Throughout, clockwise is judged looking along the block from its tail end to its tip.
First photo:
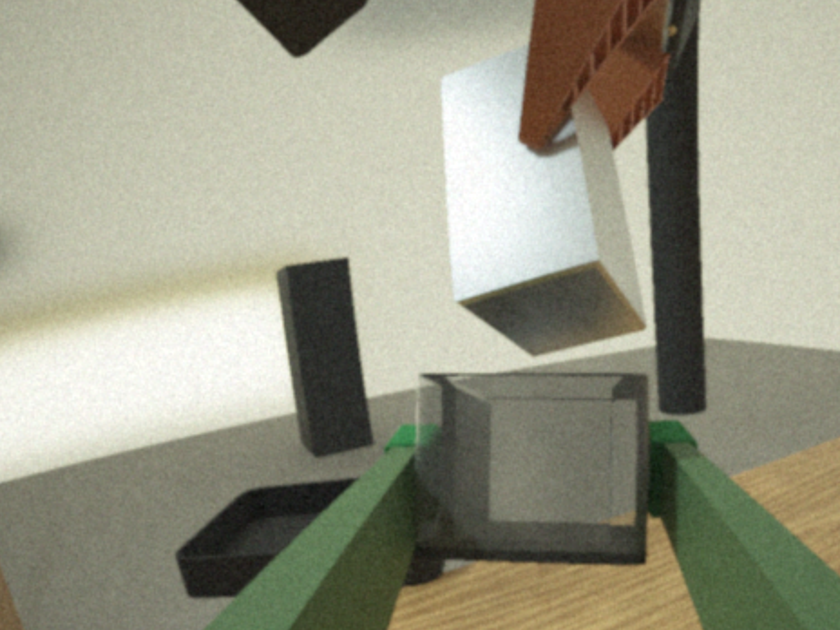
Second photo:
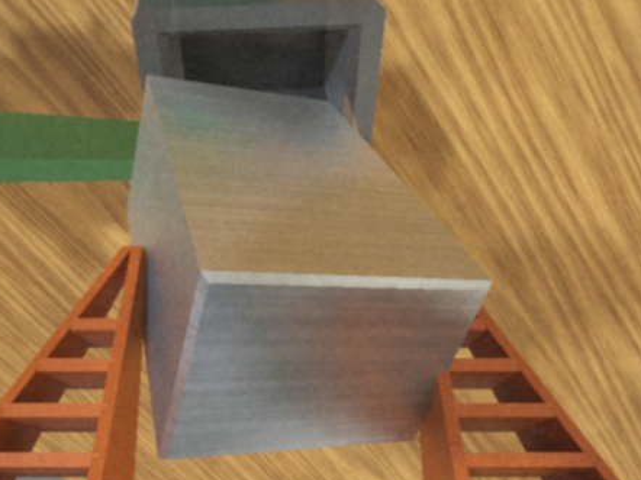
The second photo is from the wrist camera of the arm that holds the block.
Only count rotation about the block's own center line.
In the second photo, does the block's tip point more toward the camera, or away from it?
Away

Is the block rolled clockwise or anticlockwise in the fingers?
Clockwise

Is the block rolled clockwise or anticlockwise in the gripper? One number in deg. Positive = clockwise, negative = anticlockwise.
14
